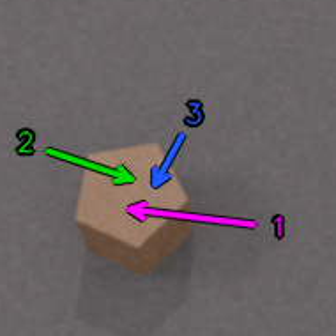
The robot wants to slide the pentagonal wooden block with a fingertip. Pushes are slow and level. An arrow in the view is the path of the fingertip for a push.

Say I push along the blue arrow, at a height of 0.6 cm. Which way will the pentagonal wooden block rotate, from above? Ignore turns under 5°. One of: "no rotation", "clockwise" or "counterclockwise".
no rotation
